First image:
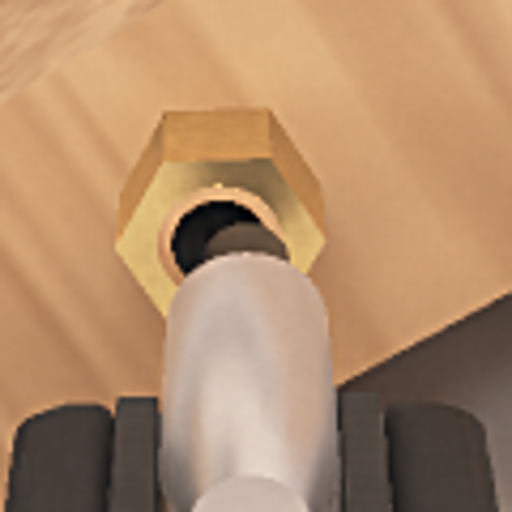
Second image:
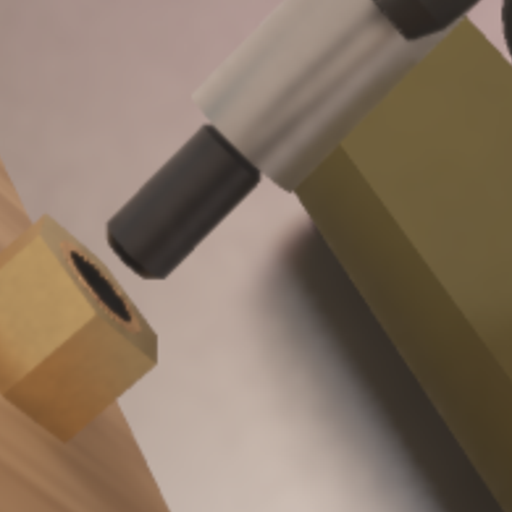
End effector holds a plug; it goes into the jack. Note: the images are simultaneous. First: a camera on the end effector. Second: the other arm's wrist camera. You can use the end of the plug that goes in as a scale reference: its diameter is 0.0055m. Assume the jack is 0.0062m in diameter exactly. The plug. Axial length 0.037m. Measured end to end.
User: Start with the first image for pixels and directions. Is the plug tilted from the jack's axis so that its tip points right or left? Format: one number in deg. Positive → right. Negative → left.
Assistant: 0

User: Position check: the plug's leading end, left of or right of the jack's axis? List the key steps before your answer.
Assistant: Tip at (246, 260), jack at (220, 244)
Gap along the axis ≈ 2.3 mm
Pushed straight in, it lands at (245, 244)
Its miss has a component of 25.6 px right
Scale that way ≈ 15.91 px/mm
Offset = 25.6 / 15.91 = 1.6 mm
Answer: right

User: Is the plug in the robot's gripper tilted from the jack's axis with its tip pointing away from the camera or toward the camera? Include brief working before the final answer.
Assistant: If it were straight, the plug would be seen about 26° from end-on
It's seen about 21° from end-on
Its back end leans 26 - 21 = 5° toward the camera, so its tip points away from the camera
Answer: away

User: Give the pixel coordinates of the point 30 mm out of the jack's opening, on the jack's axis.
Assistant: (218, 490)

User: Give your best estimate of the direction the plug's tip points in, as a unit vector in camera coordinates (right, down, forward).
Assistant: [0.04, -0.42, 0.91]

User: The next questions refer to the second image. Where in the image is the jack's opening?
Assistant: (100, 286)

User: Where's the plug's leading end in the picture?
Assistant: (127, 259)

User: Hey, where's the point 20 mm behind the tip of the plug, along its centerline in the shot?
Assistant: (334, 48)

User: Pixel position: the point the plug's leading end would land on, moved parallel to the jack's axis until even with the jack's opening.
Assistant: (101, 281)
